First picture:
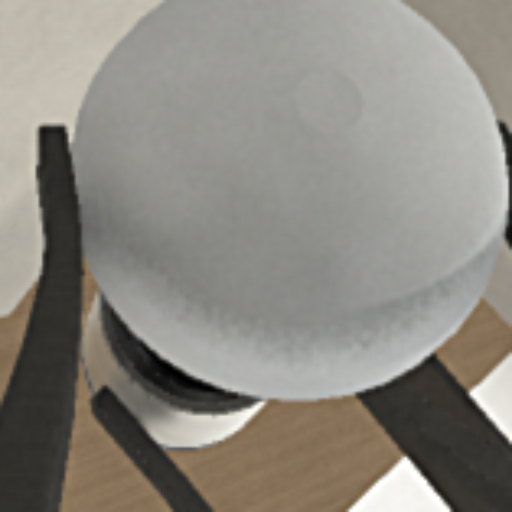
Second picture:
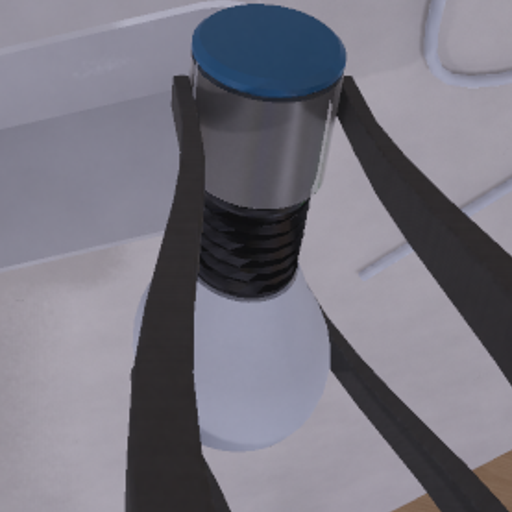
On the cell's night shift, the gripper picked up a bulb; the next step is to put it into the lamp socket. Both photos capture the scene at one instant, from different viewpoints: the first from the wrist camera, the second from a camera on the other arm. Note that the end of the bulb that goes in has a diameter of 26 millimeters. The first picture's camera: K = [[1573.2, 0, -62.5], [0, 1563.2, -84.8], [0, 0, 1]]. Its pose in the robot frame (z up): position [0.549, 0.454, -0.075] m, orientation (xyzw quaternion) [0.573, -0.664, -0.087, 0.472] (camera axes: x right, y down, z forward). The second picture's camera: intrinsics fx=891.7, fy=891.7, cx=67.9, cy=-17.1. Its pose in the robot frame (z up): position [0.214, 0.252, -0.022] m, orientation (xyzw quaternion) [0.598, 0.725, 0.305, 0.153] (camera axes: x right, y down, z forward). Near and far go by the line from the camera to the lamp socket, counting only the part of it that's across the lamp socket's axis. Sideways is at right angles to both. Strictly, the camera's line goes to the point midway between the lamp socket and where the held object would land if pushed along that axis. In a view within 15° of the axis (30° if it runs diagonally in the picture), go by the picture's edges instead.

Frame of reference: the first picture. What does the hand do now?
It's lined up and straight, so slide it straight in.
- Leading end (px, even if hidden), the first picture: (206, 305)
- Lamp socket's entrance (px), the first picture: (202, 308)
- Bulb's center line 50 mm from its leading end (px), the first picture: (272, 195)
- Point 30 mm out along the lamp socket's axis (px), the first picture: (238, 250)
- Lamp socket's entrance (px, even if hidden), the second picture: (253, 160)
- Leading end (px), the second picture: (252, 171)
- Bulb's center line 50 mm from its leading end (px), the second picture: (231, 327)
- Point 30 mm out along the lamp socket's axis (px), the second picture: (240, 260)
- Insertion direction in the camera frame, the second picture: [0.00, -0.87, -0.49]
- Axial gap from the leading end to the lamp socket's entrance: 0.29 cm
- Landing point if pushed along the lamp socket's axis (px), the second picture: (254, 161)
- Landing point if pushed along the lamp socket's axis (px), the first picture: (203, 310)
